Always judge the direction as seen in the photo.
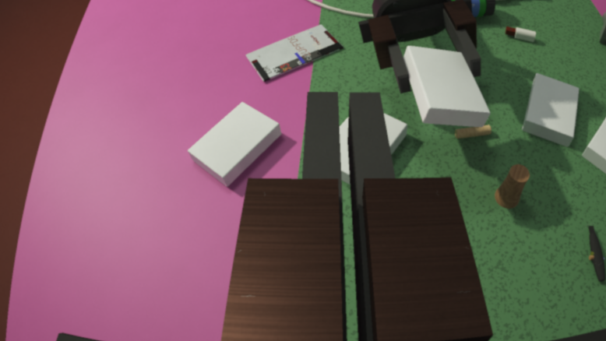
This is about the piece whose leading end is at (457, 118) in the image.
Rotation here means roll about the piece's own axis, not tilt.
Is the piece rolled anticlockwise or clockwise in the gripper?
Clockwise
